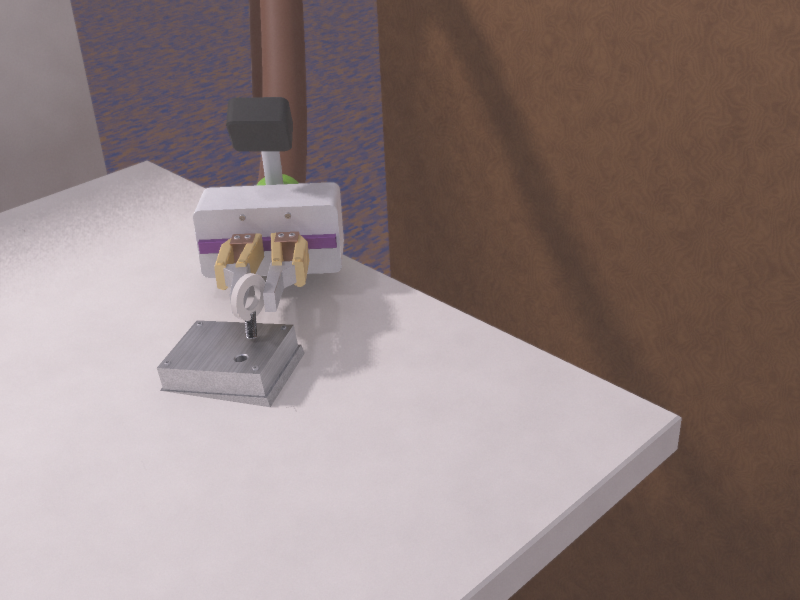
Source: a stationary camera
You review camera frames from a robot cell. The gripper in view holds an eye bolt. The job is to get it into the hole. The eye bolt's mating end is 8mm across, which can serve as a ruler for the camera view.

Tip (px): x=251, y=336
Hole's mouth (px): x=241, y=357
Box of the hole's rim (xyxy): [234, 354, 247, 361]
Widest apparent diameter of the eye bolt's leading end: 11 px
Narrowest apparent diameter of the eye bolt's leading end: 5 px
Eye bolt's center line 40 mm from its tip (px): x=248, y=282
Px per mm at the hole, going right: 1.5
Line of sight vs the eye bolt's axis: 63°
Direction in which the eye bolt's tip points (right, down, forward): [-0.01, 0.91, 0.42]
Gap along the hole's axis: 2.9 mm
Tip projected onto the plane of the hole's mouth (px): x=252, y=339
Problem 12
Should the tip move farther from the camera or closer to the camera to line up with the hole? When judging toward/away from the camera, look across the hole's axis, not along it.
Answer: Closer
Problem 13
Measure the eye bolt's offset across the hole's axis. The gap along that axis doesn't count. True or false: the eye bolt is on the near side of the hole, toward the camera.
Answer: False
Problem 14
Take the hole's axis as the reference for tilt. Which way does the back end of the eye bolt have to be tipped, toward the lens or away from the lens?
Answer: Toward the lens
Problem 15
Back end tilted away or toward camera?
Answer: away
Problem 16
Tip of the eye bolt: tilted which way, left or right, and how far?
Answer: 9° to the left
